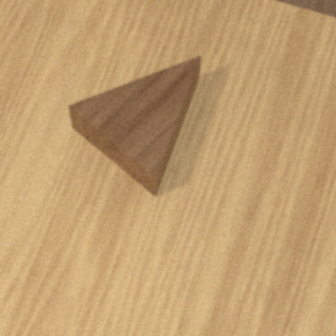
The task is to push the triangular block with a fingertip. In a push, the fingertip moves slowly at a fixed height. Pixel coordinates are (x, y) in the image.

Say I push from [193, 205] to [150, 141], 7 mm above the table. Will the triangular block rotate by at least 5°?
Yes.
